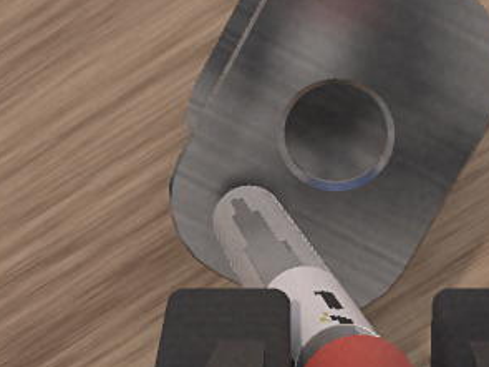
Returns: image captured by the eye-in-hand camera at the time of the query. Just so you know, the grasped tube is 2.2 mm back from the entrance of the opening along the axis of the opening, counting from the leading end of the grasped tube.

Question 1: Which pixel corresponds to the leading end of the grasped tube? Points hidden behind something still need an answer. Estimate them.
[247, 218]
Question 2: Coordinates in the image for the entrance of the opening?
[336, 135]
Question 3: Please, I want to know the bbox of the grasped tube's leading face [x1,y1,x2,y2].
[215, 187, 278, 249]
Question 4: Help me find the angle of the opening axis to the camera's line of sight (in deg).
16°
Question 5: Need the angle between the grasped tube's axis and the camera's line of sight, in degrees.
15°
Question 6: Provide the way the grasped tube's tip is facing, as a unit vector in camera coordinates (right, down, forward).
[-0.17, -0.17, 0.97]
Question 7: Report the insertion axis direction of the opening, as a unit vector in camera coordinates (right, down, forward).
[0.00, -0.27, 0.96]
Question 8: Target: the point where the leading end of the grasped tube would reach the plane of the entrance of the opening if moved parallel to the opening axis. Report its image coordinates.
[247, 212]
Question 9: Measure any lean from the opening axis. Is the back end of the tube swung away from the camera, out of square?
No
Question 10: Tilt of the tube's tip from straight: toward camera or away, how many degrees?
Away, 6°
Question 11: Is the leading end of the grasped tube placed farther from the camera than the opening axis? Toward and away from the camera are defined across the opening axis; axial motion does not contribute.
Yes
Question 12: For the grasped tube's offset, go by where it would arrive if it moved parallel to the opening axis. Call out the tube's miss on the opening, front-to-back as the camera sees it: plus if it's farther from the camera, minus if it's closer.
+10 mm
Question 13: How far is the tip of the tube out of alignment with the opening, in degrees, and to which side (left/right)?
10 degrees, left
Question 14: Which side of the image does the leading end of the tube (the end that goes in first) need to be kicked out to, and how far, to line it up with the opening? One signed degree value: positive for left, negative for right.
-10°
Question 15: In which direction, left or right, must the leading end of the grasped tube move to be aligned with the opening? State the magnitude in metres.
Right, 0.010 m
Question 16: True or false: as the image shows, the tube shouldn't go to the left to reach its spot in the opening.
True
